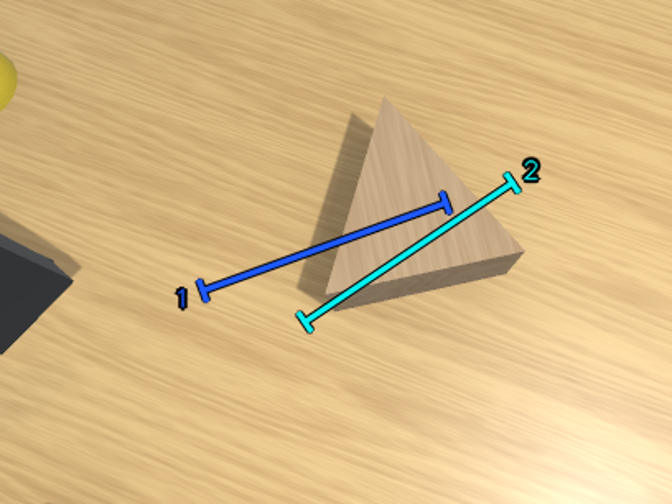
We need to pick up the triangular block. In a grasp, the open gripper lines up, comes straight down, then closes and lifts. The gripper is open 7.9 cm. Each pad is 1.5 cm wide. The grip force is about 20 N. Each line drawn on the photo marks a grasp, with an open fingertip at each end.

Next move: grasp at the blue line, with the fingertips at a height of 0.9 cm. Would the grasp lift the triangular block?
No
